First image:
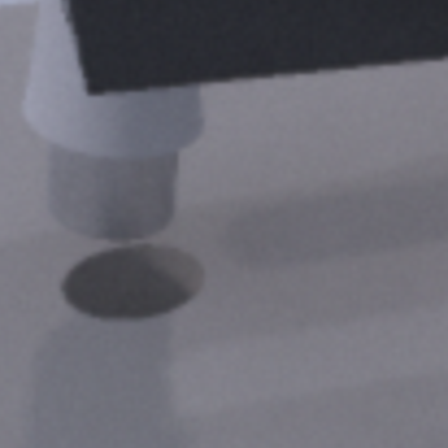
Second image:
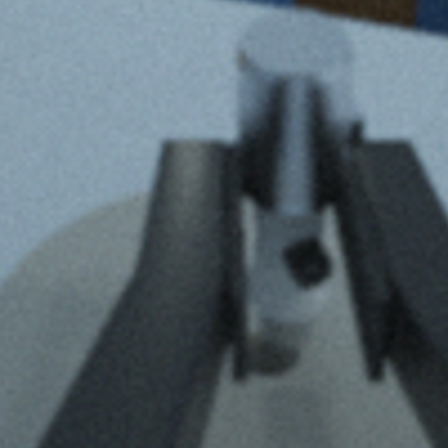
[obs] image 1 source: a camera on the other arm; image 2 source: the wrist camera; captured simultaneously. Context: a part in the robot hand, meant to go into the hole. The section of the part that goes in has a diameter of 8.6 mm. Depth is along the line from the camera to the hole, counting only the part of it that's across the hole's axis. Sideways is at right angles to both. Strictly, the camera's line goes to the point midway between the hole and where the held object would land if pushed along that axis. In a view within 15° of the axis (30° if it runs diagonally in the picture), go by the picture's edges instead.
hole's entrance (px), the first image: [134, 281]
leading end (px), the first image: [111, 210]
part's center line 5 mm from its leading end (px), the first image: [113, 149]
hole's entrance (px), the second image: [267, 353]
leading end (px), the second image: [285, 325]
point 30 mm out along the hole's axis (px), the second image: [271, 179]
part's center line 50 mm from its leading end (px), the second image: [294, 55]
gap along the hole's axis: 4.5 mm
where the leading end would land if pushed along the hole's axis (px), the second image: [285, 350]
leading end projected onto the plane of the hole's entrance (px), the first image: [121, 262]
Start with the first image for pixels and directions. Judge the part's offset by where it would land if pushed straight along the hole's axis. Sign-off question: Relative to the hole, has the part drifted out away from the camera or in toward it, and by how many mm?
Out away from the camera, 2.7 mm
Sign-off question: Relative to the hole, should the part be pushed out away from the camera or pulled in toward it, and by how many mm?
In toward the camera, 2.7 mm
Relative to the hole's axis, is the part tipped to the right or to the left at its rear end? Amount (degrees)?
right, 11°
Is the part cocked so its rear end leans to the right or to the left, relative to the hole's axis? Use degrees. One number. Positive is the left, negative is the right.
-11
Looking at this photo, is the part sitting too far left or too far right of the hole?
It's sitting too far left.
